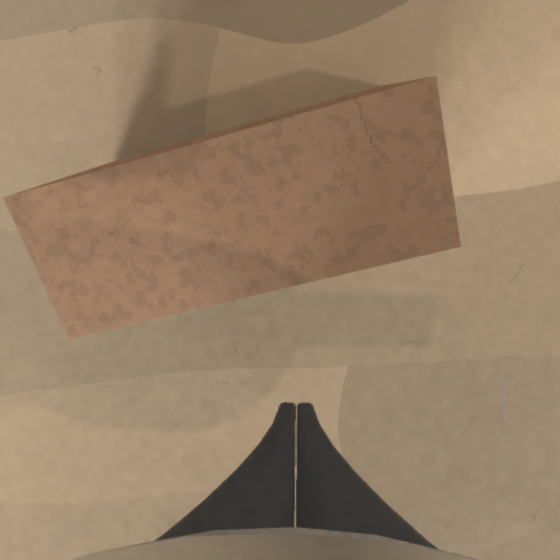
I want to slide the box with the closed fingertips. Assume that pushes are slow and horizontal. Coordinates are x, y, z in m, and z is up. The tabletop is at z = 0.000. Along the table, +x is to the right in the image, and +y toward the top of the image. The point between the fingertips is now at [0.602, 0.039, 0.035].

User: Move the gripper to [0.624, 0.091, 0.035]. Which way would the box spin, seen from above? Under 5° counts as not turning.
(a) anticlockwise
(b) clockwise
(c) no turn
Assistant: a

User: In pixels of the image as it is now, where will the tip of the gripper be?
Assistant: [443, 136]
